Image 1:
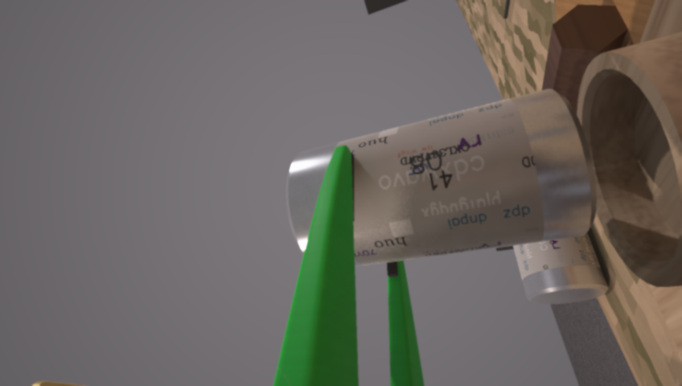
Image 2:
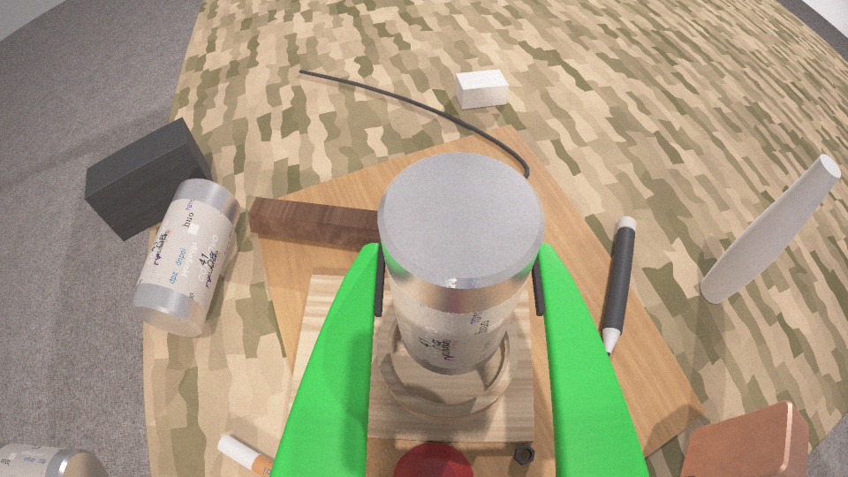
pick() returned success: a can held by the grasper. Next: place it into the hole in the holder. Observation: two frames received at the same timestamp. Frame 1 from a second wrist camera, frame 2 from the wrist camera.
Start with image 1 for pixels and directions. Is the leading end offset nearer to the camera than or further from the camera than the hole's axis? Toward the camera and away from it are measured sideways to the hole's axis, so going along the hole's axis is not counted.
Further

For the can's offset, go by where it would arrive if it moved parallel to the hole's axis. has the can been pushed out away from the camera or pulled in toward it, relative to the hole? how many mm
pushed out away from the camera, 1.8 mm
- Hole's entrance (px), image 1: (619, 168)
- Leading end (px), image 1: (568, 161)
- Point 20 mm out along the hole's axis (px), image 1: (547, 182)
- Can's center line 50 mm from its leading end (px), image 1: (414, 191)
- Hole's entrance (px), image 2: (448, 346)
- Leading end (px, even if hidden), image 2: (451, 326)
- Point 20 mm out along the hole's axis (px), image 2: (449, 332)
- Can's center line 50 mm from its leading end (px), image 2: (456, 277)
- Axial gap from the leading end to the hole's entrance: 12.4 mm
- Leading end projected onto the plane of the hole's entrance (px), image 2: (450, 335)
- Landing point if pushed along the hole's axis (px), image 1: (613, 152)

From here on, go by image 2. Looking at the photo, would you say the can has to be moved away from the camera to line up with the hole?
No

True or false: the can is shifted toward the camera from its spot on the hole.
False
